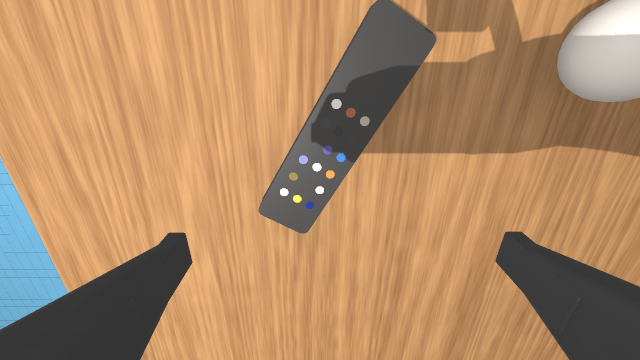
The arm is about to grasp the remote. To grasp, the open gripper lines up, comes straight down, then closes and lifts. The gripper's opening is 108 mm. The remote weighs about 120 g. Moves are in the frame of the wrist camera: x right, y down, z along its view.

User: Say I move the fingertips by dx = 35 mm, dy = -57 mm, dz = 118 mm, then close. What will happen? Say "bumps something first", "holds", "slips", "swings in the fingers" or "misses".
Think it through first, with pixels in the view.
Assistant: Open fingertips: (307, 137) and (442, 137)
Their height above the table: 5 mm
Way in: a finger hits the remote at (305, 133).
Answer: bumps something first
